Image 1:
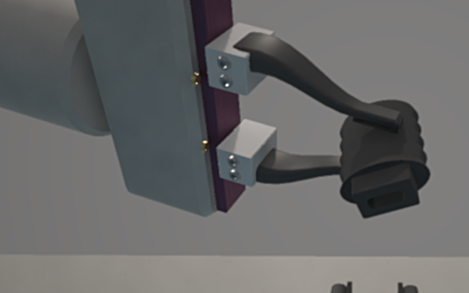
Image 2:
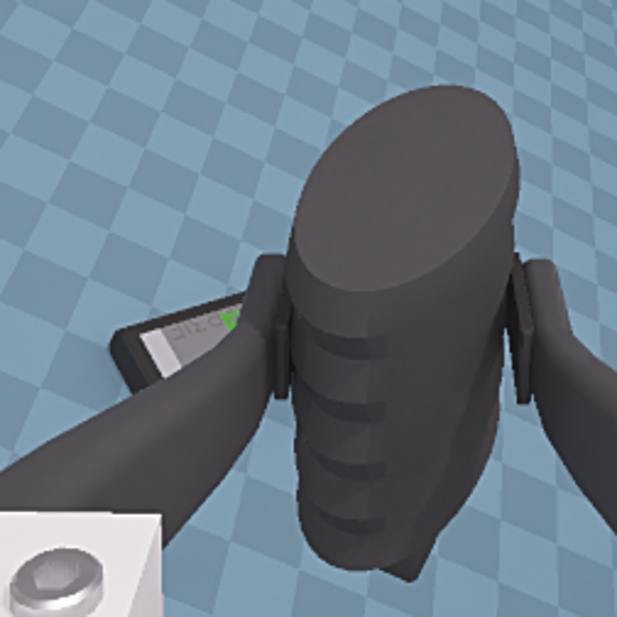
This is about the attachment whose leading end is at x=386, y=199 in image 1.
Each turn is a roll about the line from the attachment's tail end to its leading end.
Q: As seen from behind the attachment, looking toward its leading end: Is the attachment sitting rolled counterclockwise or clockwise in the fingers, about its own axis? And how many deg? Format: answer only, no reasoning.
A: Clockwise, 24°
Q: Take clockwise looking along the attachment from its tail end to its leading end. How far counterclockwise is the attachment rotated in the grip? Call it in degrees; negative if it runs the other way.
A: -24
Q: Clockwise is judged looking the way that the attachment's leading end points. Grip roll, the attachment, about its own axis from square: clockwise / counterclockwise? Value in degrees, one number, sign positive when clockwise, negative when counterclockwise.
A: 24
